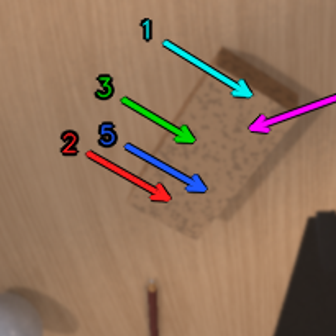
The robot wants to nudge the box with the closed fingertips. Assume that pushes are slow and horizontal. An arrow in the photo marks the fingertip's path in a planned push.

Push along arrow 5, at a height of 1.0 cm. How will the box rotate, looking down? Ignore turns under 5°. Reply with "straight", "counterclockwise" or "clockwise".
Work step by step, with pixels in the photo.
The push goes from [127, 146] to [203, 189].
In the photo, it goes mostly right.
The center of mass is at [207, 151].
The push's line passes below the center of mass.
Pushing right, below the center of mass, turns it counterclockwise.
Answer: counterclockwise
